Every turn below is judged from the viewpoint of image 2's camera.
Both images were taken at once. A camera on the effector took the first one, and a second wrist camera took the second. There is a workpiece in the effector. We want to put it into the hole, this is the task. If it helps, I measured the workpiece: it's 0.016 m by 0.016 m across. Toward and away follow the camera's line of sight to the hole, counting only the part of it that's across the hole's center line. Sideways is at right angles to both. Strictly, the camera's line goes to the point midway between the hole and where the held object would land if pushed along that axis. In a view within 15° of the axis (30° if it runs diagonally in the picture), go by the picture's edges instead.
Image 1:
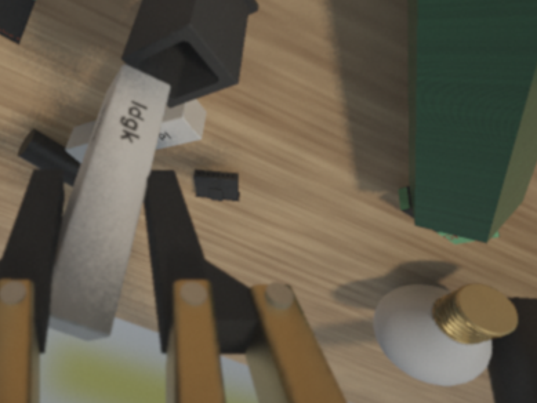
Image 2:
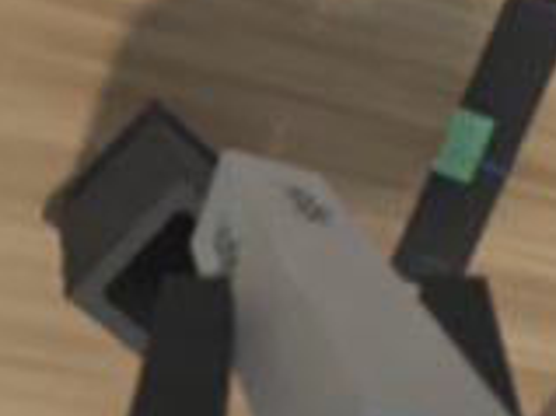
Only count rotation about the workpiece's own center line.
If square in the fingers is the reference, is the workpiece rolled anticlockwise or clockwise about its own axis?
Clockwise
